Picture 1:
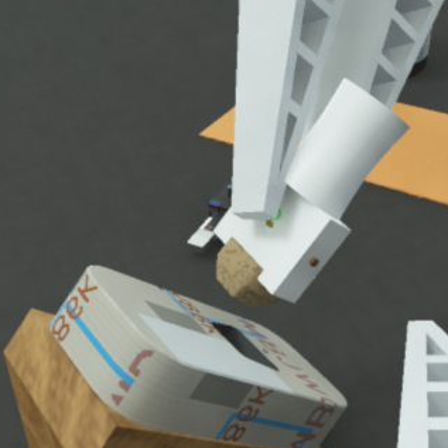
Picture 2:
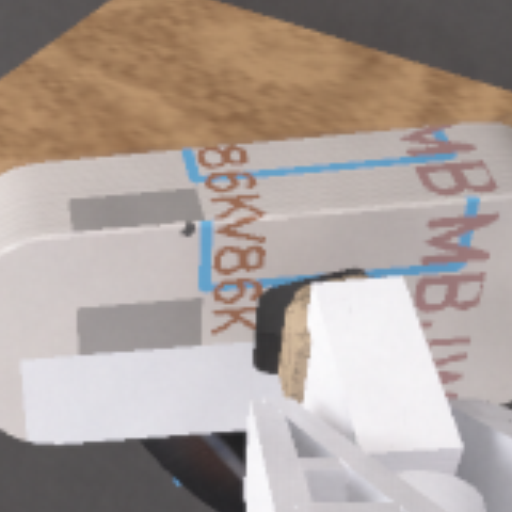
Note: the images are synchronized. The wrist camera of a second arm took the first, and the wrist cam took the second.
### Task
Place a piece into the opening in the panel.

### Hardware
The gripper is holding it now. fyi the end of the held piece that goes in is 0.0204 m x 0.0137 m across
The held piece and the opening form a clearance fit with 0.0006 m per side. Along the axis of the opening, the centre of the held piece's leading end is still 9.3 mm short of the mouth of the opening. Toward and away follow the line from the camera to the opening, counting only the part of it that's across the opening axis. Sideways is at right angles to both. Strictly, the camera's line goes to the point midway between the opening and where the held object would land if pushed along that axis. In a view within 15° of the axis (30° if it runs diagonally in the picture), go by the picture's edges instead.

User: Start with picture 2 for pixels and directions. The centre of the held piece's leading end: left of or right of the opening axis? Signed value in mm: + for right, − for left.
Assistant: 3.3
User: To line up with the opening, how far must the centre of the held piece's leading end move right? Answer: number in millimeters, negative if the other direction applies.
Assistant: -3.3
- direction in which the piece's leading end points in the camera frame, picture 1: [-0.59, 0.79, 0.18]
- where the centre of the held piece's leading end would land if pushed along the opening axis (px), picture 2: (311, 263)
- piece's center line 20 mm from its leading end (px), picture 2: (364, 433)
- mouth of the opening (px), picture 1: (242, 343)
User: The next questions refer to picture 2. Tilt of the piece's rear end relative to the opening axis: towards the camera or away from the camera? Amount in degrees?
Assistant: away, 4°
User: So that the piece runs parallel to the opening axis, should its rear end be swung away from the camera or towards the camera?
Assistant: towards
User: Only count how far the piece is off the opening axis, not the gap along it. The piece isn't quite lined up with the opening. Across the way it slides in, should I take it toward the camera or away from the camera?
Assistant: away
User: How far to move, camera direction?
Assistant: 11.9 mm away from the camera.
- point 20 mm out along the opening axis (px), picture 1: (284, 282)
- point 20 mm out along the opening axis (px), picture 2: (343, 434)
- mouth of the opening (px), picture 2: (308, 328)
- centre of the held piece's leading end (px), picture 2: (327, 309)
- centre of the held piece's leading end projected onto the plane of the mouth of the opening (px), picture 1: (215, 318)
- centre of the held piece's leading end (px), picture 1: (234, 290)
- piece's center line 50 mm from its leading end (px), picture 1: (345, 144)
